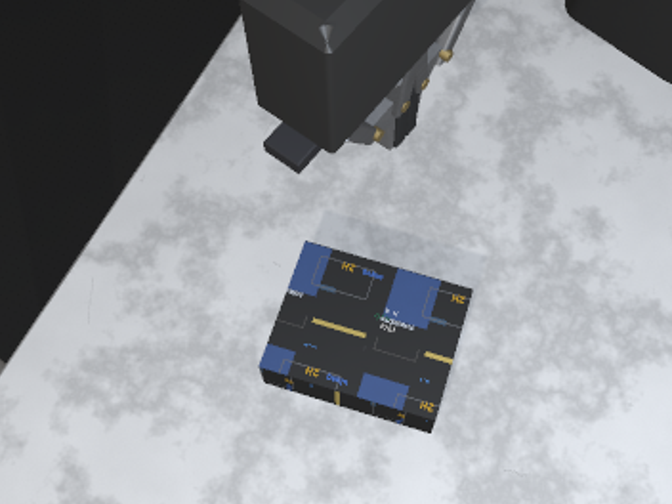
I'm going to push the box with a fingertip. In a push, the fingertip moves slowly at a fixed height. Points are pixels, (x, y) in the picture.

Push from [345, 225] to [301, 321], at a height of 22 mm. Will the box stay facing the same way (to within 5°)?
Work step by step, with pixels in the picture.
In the picture, it goes mostly down.
The center of mass is at [367, 336]. Projected to the push's height, it's at [367, 330].
The push's line passes left of the center of mass.
Pushing down, left of the center of mass, turns it counterclockwise.
Answer: No.
